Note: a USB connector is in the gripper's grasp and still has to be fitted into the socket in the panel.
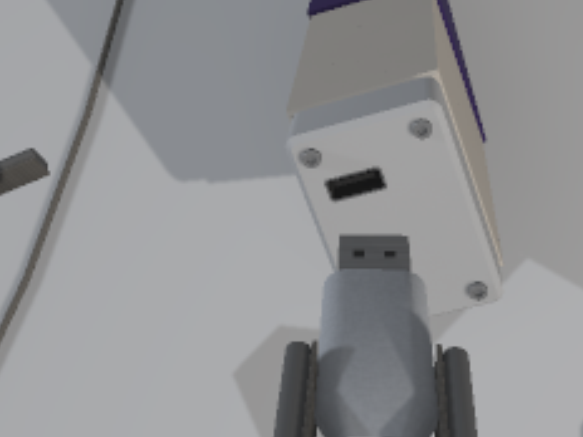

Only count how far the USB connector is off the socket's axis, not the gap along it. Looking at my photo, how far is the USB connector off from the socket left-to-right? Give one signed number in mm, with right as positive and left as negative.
+4.4 mm
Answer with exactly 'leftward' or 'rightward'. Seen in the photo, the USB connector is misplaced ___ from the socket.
rightward
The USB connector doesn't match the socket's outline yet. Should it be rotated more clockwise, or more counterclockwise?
It should be rotated more counterclockwise.
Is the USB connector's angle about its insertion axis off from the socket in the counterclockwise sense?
No.
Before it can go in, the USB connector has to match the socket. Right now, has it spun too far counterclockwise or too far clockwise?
clockwise
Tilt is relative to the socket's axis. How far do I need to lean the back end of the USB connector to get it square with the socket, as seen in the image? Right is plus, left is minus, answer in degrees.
-2°
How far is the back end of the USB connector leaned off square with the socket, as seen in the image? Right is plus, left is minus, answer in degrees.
2°
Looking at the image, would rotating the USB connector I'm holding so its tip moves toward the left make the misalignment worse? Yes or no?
Yes
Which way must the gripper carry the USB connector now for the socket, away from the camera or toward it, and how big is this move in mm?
Away from the camera, 16.7 mm.
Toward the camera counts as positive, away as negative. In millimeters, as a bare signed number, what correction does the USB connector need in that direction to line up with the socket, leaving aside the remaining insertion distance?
-16.7
